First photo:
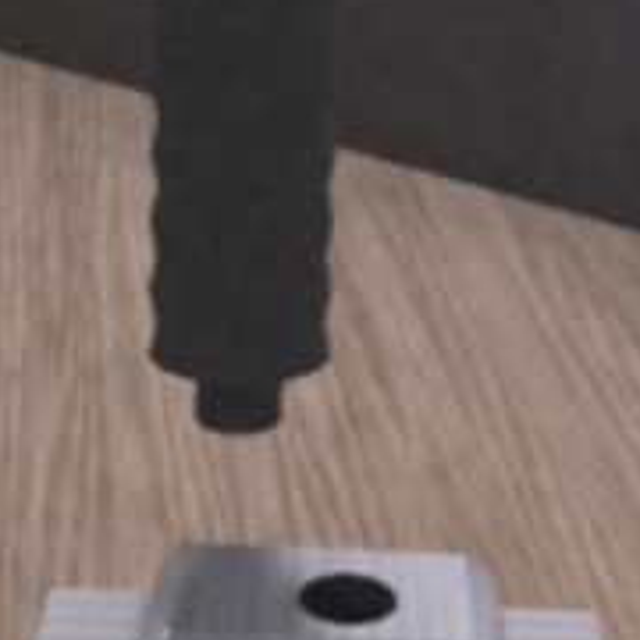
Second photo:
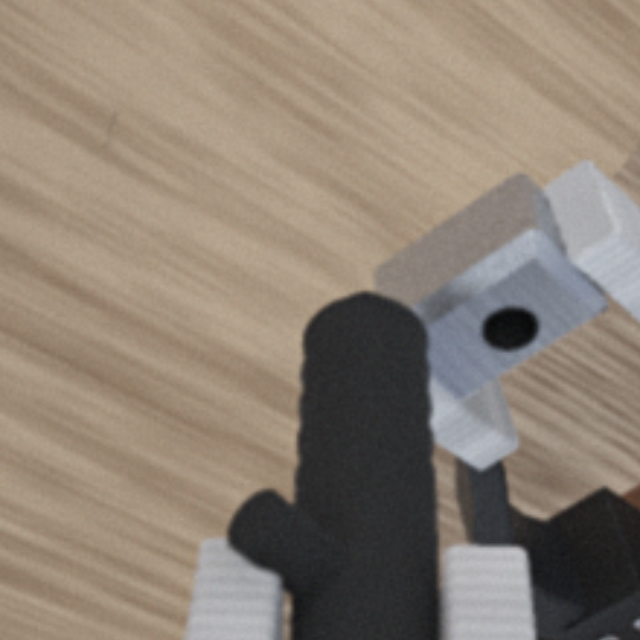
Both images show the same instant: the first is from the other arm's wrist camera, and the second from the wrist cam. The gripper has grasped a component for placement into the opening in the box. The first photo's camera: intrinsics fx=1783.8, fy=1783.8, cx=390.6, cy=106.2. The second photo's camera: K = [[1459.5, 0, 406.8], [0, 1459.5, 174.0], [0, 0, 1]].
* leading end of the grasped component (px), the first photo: (238, 419)
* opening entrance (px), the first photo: (347, 598)
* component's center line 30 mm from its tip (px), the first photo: (244, 87)
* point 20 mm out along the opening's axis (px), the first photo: (361, 363)
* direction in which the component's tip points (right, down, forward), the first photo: [-0.03, 0.98, 0.21]
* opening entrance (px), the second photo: (510, 329)
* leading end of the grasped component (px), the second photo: (365, 314)
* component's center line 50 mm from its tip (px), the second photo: (365, 623)
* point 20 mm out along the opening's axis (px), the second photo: (530, 431)
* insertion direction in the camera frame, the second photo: [-0.07, -0.56, 0.83]
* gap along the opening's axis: 6.0 mm
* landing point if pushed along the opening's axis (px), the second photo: (363, 285)
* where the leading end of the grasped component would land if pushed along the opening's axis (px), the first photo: (236, 481)

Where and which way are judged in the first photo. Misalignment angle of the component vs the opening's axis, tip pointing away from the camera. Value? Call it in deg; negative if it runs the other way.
-3

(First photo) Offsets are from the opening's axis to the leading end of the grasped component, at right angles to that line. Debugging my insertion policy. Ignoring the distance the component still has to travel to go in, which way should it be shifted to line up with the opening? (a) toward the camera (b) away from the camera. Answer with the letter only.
a

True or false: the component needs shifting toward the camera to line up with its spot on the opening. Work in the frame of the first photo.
True

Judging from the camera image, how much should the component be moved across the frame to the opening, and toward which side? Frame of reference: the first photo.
9.8 mm toward the right
